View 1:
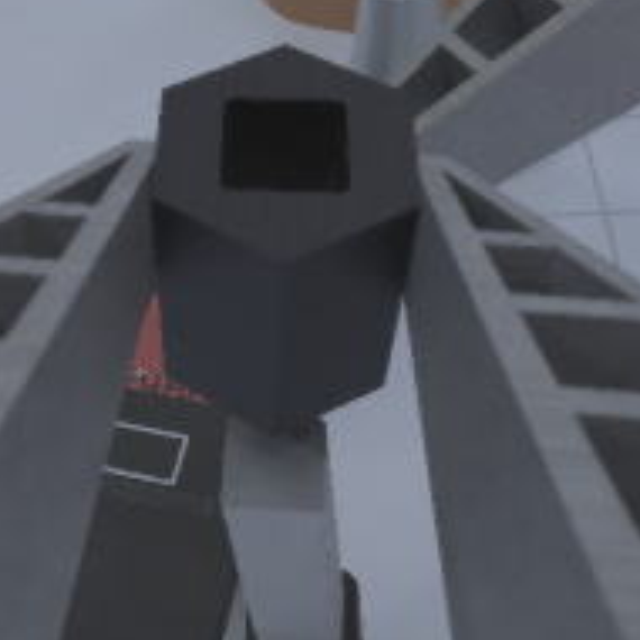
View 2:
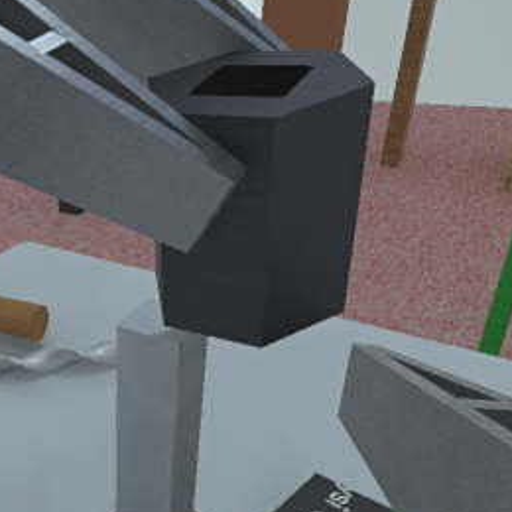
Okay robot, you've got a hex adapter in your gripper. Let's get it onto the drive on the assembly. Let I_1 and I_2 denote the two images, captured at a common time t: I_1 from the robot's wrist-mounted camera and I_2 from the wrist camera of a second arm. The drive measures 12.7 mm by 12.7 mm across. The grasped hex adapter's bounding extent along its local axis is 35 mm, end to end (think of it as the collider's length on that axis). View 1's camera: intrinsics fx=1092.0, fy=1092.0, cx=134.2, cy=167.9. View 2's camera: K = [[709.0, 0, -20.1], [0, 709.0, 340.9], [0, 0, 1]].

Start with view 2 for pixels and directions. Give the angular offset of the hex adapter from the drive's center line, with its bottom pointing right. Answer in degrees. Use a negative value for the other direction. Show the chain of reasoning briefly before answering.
Bottom at (243, 294)
30 mm back along its center line: (249, 115)
If it were straight, that would be at (263, 108)
The difference has a component of 14.0 px left
At about 7.46 px/mm, that's 14.0 / 7.46 = 1.9 mm
Its rear end leans asin(1.9 / 30) = 4° that way, so its bottom points right
=> 4
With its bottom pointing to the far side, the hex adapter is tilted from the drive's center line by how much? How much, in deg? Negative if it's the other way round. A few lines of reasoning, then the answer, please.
Bottom at (243, 294)
30 mm back along its center line: (249, 115)
If it were straight, that would be at (263, 108)
The difference has a component of 5.3 px to the near side
At about 1.71 px/mm, that's 5.3 / 1.71 = 3.1 mm
Its rear end leans asin(3.1 / 30) = 6° that way, so its bottom points to the far side
=> 6
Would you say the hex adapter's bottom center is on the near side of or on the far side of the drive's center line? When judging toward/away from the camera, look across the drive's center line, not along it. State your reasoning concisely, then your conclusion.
View 2: bottom at (243, 294), drive at (163, 319)
View 1: bottom at (273, 329), drive at (274, 462)
Let g be the gap along the axis, d the offset away from view 2's camera, and s the offset to the right in view 2
s ≈ 12.8 mm
In view 2 it looks 4.7 mm out along the axis: 0.88 g + 0.48 d - 0.03 s = 4.7
In view 1 it looks 2.8 mm across the axis (right is positive): -0.98 d - 0.19 s = 2.8
Solving: g = 8.7 mm, d = -5.3 mm
=> Near side
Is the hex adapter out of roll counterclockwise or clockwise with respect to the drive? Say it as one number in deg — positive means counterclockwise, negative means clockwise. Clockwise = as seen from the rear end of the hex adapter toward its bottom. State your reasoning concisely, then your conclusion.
Across its bottom, its midline runs from (161, 278) to (337, 311)
Matched to the drive, that would run from (162, 276) to (336, 314)
So it's rolled about 2° counterclockwise
=> 2
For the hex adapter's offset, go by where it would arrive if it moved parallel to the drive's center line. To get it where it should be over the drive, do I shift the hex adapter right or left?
left
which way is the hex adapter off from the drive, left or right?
right
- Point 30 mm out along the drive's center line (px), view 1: (250, 323)
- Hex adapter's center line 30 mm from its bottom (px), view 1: (282, 174)
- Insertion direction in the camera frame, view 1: [0.18, 0.68, 0.71]
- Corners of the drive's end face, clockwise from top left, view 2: (115, 325), (149, 297), (211, 313), (179, 343)
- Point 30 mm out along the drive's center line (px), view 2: (171, 157)
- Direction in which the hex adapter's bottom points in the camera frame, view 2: [0.18, 0.81, 0.56]
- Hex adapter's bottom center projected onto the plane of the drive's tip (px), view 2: (238, 339)
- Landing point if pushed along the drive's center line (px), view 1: (279, 366)
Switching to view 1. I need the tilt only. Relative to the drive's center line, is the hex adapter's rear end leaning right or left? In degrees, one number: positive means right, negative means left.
7
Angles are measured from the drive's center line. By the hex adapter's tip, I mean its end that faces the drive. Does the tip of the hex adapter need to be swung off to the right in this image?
Yes.
